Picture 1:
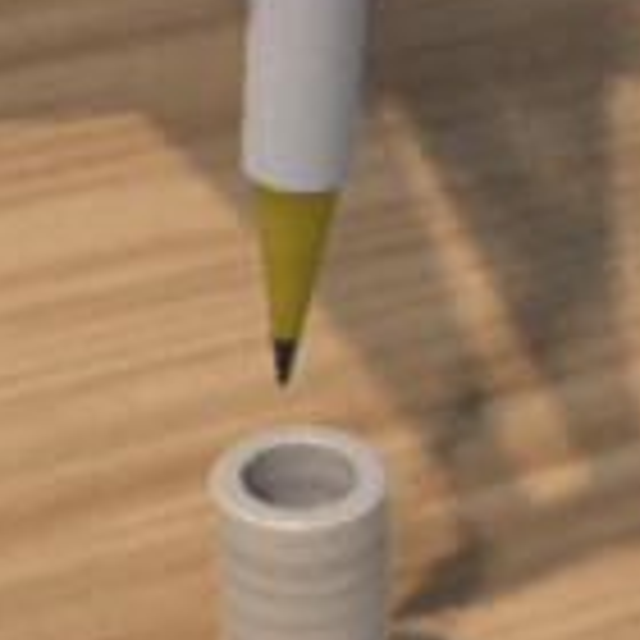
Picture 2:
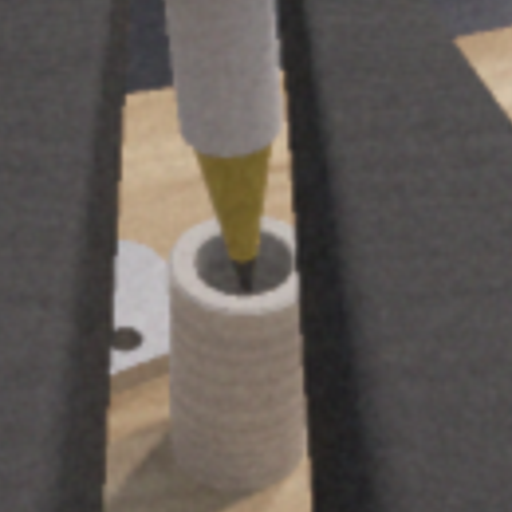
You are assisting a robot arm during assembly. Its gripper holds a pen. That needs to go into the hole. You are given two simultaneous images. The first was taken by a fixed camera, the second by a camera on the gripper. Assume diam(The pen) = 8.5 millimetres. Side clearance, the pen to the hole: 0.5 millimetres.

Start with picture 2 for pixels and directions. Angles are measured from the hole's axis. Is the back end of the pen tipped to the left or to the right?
left
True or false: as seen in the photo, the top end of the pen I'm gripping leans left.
True
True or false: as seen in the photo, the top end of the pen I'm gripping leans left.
True
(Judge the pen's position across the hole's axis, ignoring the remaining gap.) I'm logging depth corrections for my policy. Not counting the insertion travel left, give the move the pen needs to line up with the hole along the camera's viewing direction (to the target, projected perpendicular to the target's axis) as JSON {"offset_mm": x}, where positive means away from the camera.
{"offset_mm": 7.7}
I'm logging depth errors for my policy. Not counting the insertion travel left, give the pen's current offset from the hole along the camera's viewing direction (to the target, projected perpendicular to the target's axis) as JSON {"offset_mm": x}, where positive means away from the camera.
{"offset_mm": -7.7}
